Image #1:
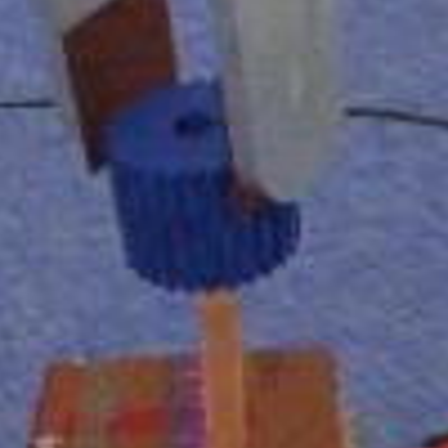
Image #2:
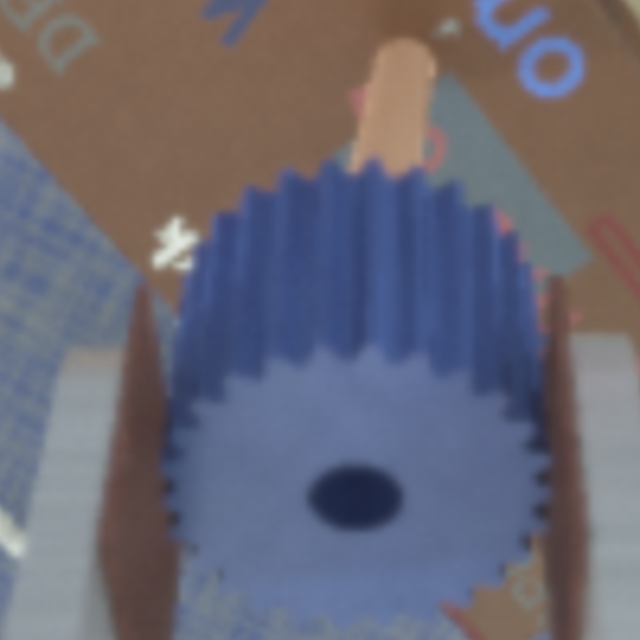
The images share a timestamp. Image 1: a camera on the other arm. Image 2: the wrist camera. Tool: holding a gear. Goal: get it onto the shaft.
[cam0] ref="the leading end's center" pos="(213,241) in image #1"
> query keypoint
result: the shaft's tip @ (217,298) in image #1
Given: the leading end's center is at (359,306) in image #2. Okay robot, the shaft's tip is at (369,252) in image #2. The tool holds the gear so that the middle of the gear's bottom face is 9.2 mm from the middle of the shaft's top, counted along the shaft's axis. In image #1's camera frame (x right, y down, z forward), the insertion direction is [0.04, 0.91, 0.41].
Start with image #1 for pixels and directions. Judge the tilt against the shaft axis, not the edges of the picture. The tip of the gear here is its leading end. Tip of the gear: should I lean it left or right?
Left.
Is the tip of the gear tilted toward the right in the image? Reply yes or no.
yes
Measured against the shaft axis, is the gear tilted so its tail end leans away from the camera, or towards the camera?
towards
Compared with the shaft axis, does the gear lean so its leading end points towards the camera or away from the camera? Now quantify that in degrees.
11° away
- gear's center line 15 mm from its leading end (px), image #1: (199,156)
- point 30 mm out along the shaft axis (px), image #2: (332,451)
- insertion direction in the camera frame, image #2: [0.07, -0.55, 0.83]
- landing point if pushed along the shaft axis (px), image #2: (369,252)
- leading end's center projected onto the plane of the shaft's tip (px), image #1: (217,298)
